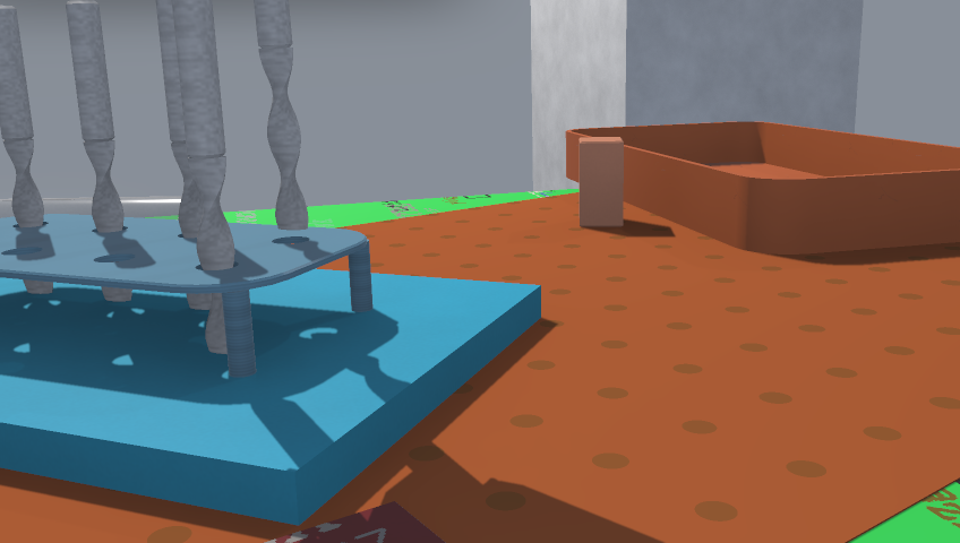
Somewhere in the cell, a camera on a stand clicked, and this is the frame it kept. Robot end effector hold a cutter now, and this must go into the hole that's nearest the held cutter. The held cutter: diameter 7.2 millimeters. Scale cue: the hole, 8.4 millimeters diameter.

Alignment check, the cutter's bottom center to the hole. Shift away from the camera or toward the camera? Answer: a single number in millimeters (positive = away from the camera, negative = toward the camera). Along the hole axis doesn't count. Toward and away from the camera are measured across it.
-1
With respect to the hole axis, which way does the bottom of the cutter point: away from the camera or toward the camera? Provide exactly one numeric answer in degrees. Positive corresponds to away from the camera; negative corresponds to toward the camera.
+2
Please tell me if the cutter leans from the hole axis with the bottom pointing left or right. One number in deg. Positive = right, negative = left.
+1
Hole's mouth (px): (290, 240)
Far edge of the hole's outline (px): (290, 236)
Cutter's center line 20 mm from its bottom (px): (284, 139)
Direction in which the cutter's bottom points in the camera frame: [0.04, 0.96, 0.27]
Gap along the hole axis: 2 mm
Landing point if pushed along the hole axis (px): (293, 239)
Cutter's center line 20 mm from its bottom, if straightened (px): (286, 138)
